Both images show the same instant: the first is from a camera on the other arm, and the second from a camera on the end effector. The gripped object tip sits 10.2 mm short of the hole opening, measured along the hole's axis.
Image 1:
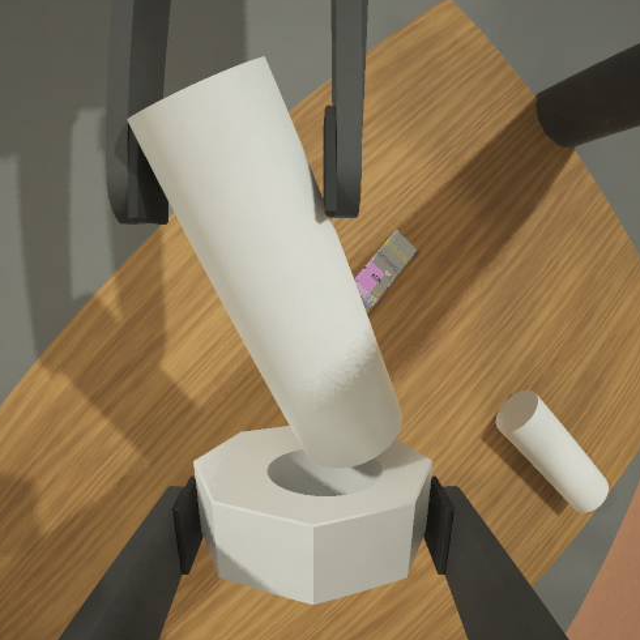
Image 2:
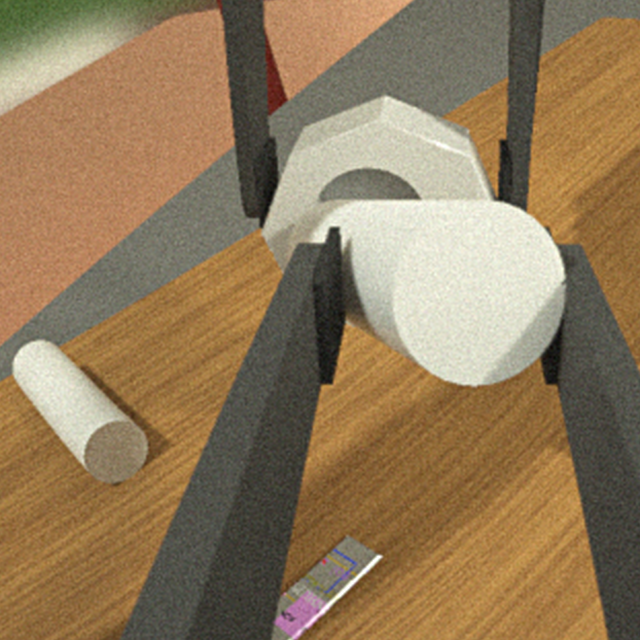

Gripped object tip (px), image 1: [351, 427]
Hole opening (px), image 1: [325, 469]
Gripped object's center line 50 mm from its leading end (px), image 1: [277, 264]
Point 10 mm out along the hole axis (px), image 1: [325, 434]
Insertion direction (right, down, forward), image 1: [0.00, 0.98, 0.22]
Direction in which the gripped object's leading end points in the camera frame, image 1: [0.35, 0.75, 0.56]
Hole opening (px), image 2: [370, 220]
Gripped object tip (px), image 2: [340, 253]
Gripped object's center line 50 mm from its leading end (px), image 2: [399, 270]
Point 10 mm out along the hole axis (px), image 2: [366, 237]
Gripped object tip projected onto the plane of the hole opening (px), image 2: [344, 236]
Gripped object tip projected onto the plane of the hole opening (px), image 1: [350, 462]
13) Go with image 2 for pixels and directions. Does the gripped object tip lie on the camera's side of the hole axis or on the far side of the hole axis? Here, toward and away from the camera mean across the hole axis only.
Far side
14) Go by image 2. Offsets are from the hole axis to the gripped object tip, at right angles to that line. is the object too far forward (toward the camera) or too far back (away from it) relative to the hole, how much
too far back, 6.2 mm
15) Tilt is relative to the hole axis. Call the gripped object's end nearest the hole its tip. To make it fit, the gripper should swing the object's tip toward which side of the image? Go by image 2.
Right
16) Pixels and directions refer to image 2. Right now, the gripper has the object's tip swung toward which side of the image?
Left
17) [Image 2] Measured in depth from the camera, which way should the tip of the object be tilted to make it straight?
Toward the camera
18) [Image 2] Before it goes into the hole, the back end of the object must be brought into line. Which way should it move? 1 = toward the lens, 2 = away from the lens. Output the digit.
2
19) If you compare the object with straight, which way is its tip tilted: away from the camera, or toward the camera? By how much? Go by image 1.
Away from the camera, 25 degrees
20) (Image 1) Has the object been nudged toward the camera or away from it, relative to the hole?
Away from it
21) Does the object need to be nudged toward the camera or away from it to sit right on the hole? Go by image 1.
Toward it
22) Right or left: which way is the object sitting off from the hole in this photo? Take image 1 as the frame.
right
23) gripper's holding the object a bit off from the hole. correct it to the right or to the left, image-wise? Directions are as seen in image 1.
to the left
